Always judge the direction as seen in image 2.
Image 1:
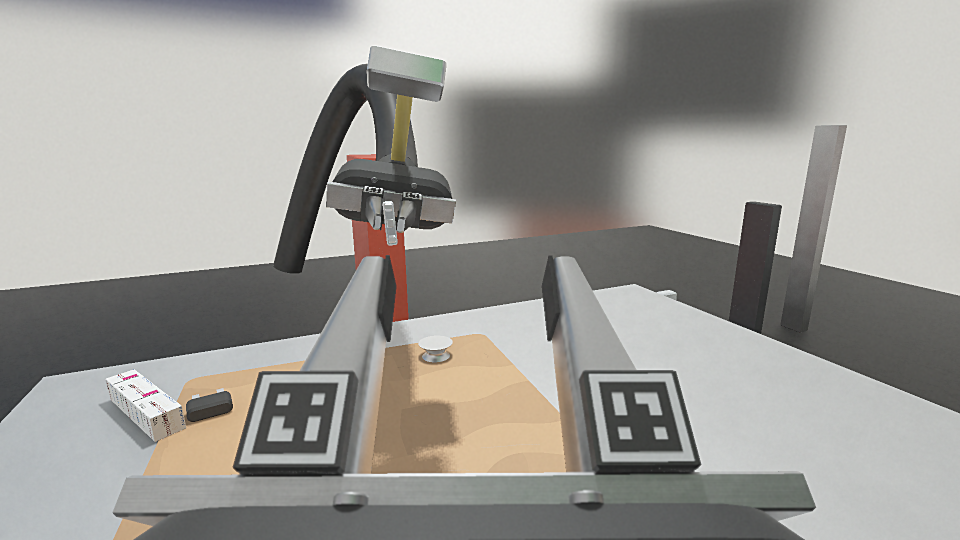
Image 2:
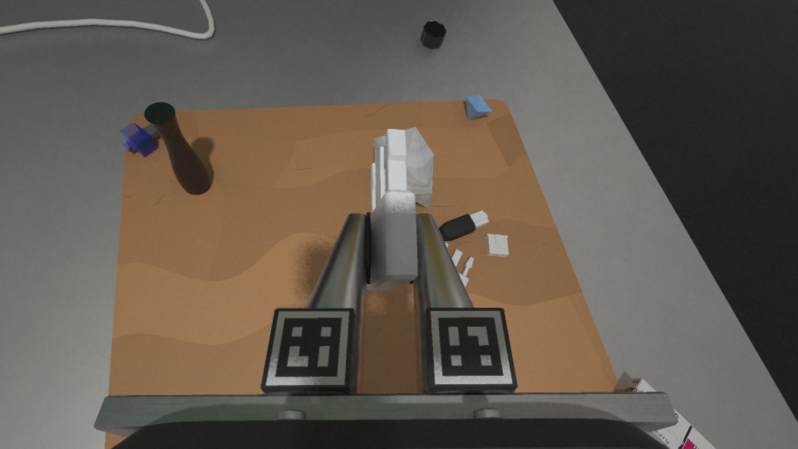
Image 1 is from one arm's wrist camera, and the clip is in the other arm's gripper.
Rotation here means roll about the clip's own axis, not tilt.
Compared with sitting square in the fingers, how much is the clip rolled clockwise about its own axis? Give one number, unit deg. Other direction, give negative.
13
